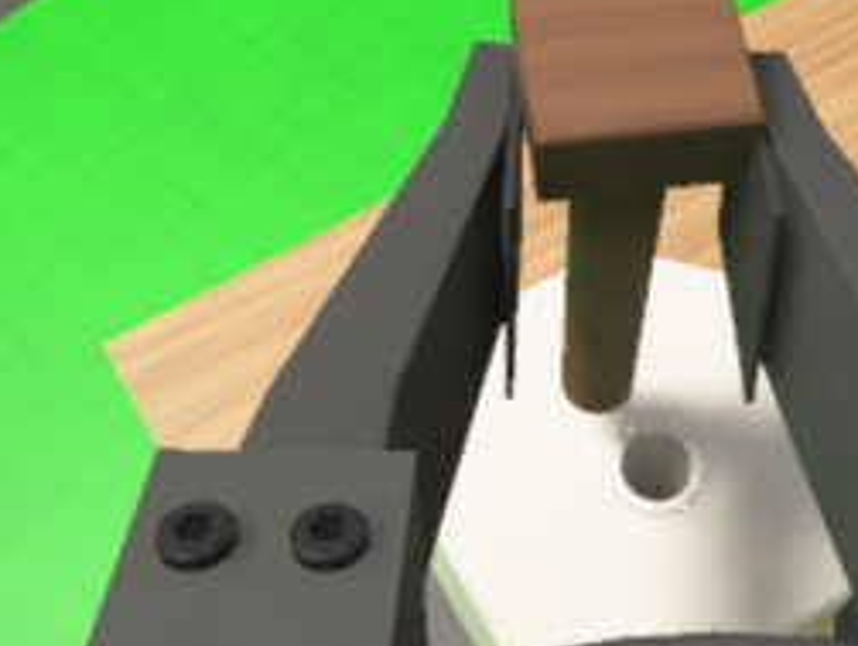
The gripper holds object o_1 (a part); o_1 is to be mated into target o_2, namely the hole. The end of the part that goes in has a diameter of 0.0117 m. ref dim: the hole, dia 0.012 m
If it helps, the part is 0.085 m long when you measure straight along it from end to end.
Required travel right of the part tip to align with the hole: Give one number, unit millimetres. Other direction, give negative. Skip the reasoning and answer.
+11.9
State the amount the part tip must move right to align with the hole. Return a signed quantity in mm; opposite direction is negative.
+11.9
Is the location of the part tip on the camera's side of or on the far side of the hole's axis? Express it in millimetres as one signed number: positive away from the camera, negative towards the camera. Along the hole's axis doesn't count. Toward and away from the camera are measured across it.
+6.8
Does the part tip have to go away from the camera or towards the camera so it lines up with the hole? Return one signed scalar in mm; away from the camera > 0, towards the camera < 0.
-6.8
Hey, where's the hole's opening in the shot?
(656, 466)
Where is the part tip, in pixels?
(597, 380)
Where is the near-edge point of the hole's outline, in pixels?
(651, 500)
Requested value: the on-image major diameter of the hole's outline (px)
72 px
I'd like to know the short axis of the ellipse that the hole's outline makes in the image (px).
68 px
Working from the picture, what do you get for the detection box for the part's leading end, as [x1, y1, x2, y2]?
[560, 347, 633, 414]
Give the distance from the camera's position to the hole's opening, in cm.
21.4 cm
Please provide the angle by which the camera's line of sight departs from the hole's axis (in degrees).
21°
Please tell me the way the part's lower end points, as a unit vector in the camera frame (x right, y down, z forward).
[-0.08, 0.48, 0.87]
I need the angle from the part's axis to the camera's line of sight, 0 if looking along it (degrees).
24°
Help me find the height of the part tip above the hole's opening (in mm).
14.8 mm
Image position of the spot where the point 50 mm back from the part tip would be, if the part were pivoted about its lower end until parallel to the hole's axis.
(615, 217)
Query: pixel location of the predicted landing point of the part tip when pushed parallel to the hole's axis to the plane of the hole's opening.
(593, 415)
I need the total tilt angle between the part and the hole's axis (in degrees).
0°
